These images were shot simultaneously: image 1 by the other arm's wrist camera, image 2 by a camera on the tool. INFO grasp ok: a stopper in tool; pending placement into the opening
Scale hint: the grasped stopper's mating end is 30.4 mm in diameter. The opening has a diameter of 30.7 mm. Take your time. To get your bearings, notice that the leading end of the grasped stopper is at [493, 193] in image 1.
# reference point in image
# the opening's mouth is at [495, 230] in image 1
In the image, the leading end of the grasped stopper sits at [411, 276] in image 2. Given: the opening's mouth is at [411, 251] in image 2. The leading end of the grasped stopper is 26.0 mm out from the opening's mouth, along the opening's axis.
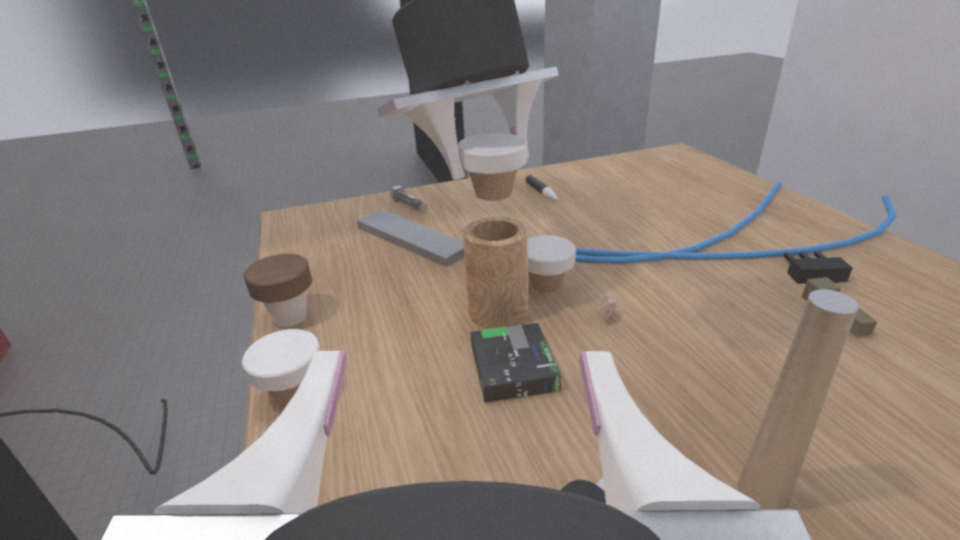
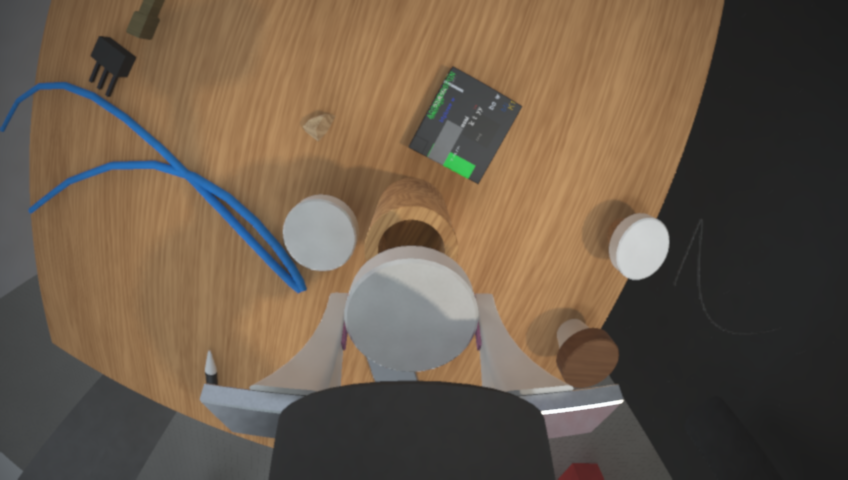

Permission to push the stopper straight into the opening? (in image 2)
Yes. It's lined up and straight, so push it straight in.
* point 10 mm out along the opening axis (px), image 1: [494, 216]
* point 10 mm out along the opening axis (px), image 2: [411, 260]
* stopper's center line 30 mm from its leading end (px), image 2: [411, 317]
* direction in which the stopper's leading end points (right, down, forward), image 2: [-0.03, -0.34, 0.94]
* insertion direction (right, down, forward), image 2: [-0.03, -0.34, 0.94]
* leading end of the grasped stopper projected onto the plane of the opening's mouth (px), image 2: [411, 251]
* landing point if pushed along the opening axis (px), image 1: [495, 230]
